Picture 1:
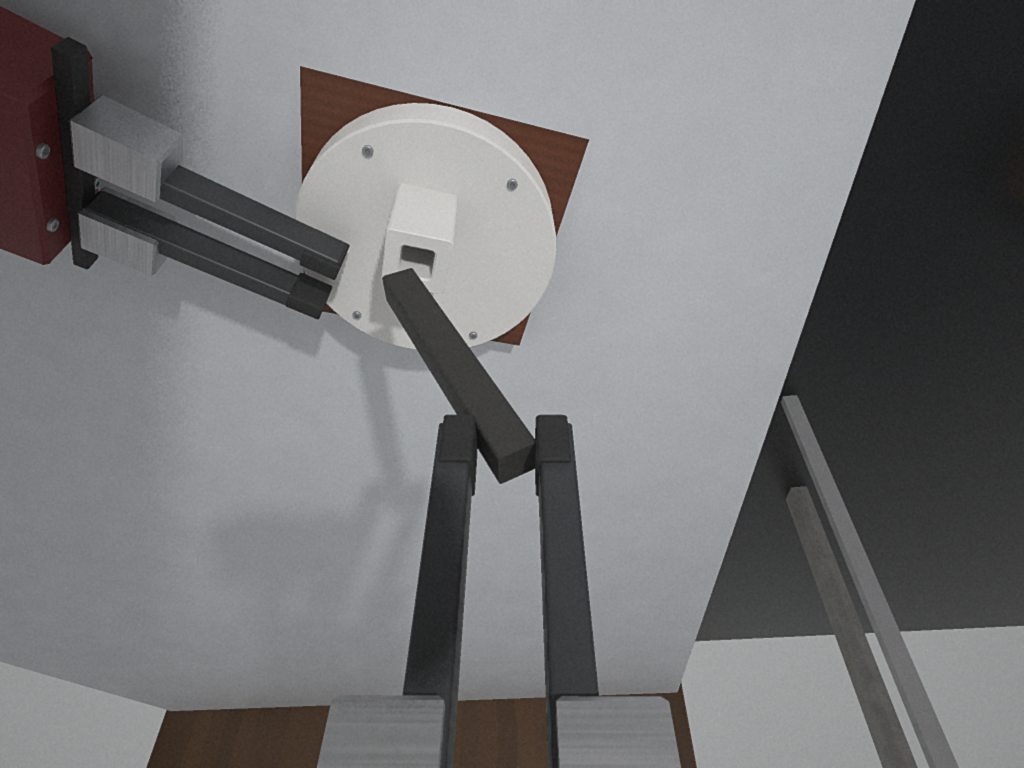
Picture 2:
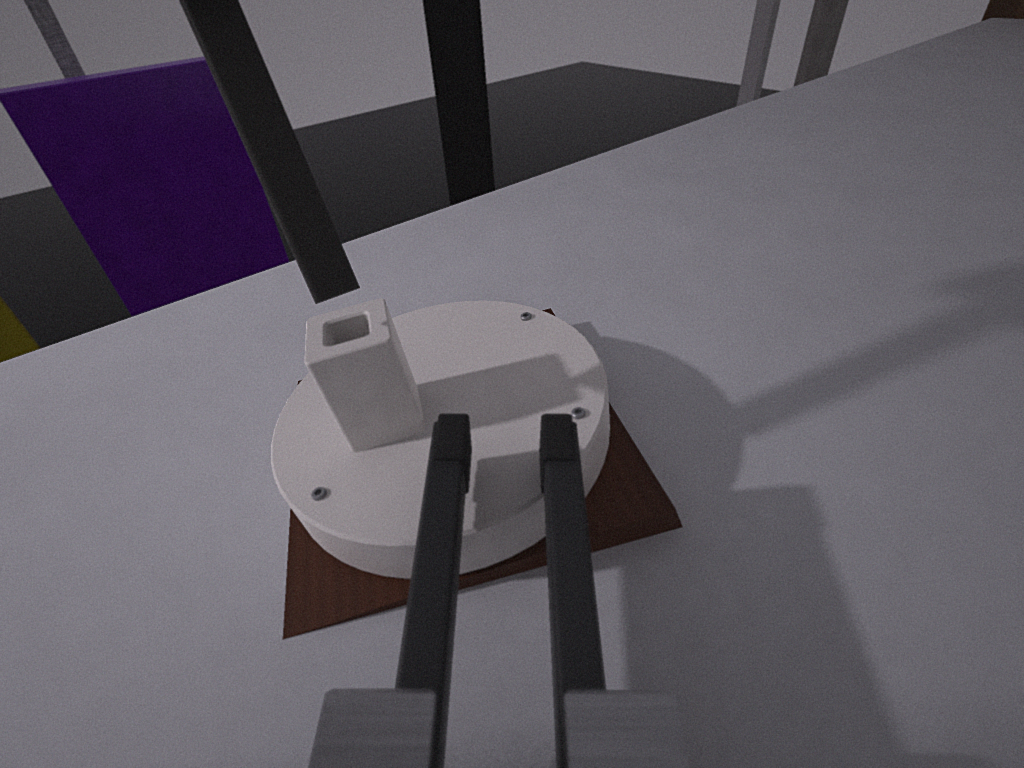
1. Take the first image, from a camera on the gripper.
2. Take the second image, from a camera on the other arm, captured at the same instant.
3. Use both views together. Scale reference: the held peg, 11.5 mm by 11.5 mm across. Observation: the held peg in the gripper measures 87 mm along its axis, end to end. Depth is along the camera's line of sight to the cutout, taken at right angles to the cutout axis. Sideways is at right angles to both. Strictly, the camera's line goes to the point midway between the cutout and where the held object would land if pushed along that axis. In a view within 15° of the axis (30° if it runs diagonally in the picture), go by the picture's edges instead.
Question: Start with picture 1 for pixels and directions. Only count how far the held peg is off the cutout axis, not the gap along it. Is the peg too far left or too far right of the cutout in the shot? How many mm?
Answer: Left, 4.2 mm
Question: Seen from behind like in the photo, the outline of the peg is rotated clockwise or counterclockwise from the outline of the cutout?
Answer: counterclockwise
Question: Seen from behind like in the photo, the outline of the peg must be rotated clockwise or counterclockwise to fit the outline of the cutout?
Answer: clockwise
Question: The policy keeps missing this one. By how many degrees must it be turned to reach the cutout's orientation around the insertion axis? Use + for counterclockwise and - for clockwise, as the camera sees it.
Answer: -14.1°
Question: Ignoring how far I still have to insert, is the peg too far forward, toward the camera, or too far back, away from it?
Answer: It's too far back.
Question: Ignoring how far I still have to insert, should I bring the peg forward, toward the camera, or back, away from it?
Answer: I should bring it forward.
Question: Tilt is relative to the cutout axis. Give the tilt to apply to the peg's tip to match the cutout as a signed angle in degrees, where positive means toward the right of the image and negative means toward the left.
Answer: +26.1°
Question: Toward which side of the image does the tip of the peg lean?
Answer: Left
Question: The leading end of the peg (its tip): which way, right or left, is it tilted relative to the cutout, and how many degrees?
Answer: Left, 26.1°
